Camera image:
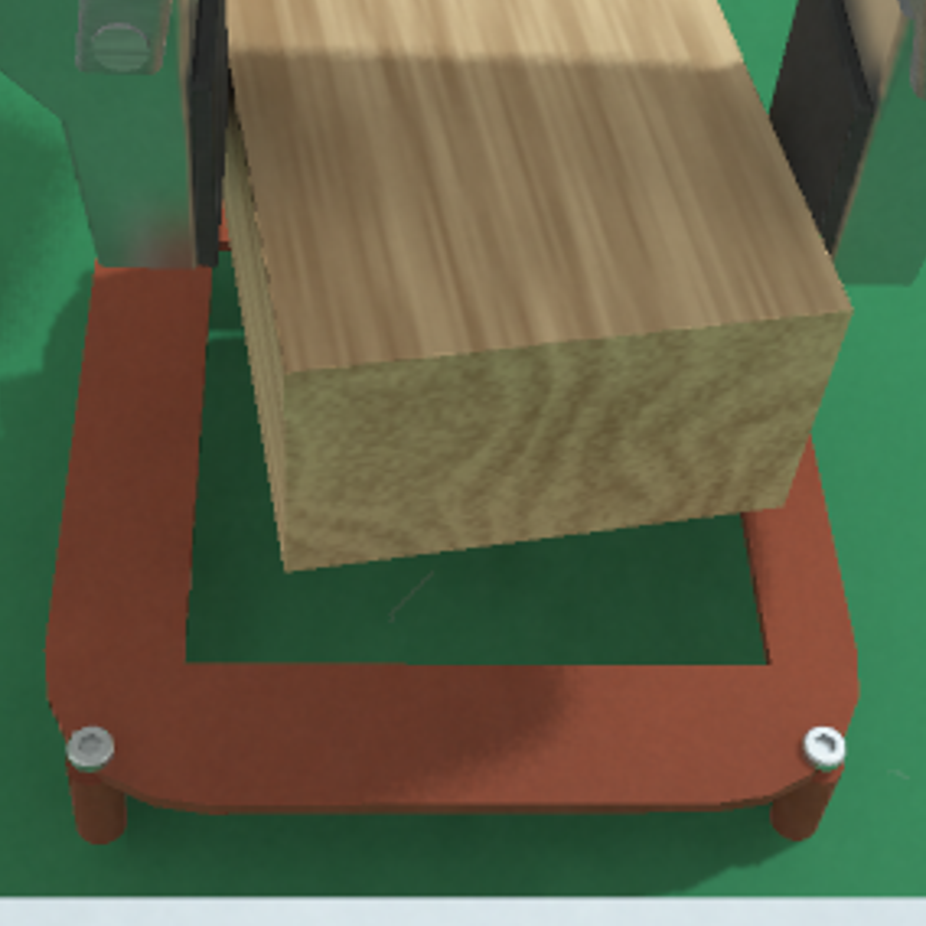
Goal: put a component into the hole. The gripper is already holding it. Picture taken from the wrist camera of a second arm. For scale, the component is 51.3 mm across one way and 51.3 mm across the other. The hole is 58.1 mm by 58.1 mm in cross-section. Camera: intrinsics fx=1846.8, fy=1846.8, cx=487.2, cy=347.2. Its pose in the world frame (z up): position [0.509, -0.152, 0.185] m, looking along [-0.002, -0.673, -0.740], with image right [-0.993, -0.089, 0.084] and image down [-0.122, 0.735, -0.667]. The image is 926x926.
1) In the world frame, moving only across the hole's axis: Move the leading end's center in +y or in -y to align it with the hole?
+y
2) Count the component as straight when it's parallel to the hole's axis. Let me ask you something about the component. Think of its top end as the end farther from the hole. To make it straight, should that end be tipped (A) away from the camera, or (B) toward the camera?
A
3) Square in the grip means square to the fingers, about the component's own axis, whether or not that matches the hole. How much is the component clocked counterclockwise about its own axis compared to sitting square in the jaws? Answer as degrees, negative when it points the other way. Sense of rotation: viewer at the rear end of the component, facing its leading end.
9.4
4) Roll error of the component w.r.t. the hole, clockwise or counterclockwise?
Counterclockwise
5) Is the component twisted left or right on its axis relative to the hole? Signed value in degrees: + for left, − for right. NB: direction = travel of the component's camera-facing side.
-9.4
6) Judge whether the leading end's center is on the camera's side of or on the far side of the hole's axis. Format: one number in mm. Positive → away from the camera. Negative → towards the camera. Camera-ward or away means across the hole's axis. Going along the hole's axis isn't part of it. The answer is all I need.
7
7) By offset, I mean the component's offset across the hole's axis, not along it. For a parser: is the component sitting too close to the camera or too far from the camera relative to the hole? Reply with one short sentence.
It is too far from the camera.
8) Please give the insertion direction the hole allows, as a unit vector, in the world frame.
[0.00, 0.00, -1.00]
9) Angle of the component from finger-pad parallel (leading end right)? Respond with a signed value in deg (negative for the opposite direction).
0.1
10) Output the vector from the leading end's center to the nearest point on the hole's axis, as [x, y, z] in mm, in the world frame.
[0.7, 6.8, 0.0]
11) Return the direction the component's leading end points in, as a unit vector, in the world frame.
[0.00, -0.04, -1.00]
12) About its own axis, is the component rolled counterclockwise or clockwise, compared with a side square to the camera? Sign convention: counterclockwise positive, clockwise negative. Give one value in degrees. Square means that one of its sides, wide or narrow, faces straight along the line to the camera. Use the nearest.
17.6
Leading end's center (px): (487, 344)
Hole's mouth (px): (469, 435)
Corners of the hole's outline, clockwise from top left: (213, 240), (699, 252), (771, 665), (183, 663)
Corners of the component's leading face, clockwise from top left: (222, 197), (652, 158), (783, 507), (284, 573)
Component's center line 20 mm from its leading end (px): (504, 215)
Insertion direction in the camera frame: [-0.08, 0.67, 0.74]
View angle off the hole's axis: 39.5°
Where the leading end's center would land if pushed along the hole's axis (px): (481, 389)
